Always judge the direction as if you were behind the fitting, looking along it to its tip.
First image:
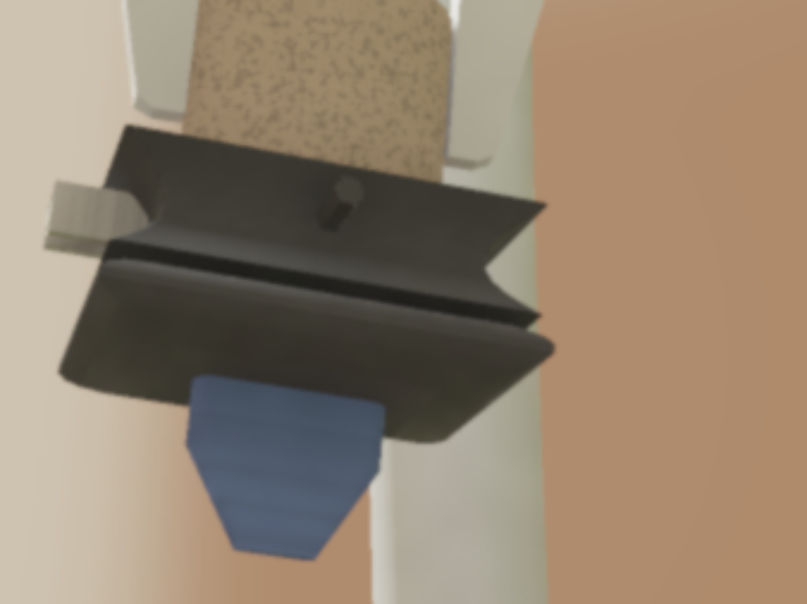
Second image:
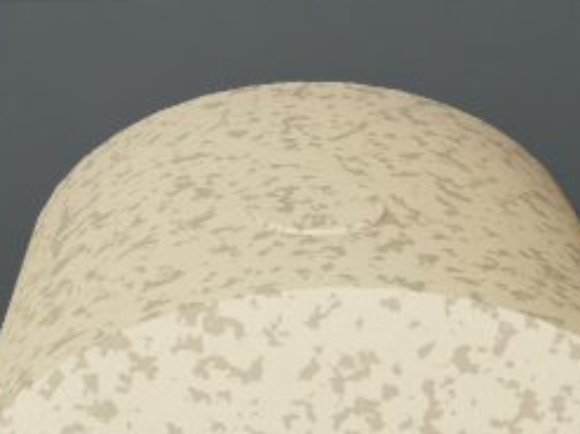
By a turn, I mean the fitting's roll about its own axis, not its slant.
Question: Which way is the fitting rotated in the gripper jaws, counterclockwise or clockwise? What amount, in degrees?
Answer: counterclockwise, 3 degrees

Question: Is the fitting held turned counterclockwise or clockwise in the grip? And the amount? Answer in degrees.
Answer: counterclockwise, 3 degrees
